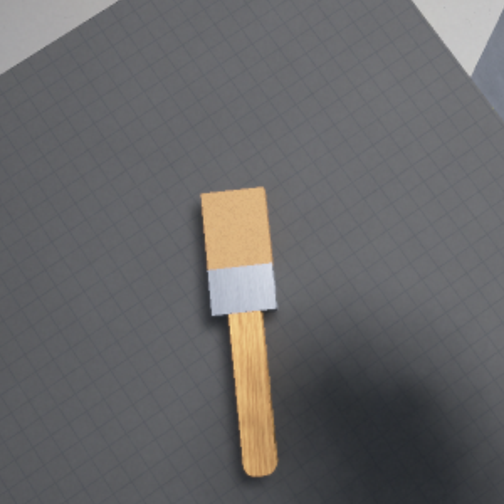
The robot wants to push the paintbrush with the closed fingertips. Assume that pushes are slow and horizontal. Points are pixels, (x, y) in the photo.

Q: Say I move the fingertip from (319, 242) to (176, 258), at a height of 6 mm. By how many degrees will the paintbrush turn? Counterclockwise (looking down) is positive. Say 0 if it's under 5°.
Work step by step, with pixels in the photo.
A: In the photo, it goes mostly left.
The center of mass is at (245, 310).
The push's line passes above the center of mass.
Pushing left, above the center of mass, turns it counterclockwise.
Answer: 42
